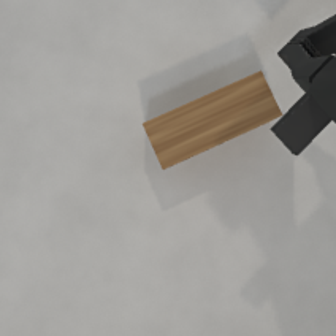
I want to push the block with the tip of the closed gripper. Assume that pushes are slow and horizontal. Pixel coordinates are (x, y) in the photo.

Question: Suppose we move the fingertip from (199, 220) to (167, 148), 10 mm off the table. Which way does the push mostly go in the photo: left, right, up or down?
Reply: up

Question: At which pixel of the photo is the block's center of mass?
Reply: (209, 122)

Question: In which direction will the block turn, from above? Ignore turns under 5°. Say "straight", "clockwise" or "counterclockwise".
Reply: clockwise
